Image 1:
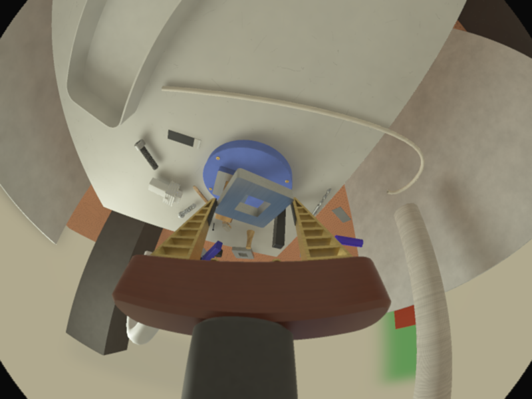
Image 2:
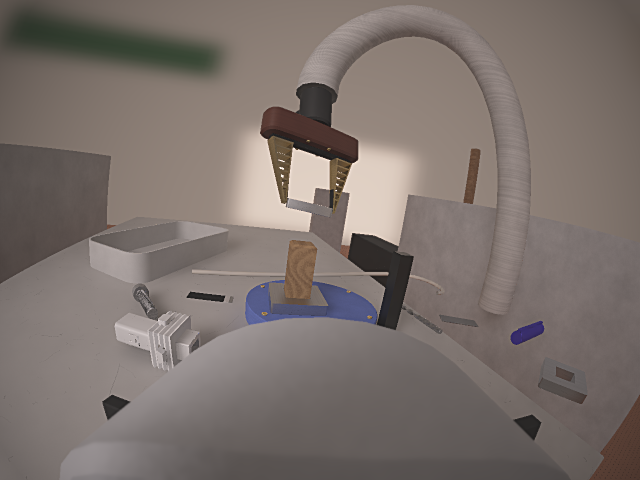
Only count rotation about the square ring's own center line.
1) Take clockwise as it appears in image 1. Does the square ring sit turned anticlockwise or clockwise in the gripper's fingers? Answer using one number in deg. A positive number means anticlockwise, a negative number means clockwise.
-31

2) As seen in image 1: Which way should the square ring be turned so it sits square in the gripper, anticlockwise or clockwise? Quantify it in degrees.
31° anticlockwise

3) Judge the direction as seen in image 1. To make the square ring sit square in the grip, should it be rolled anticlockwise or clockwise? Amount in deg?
31° anticlockwise
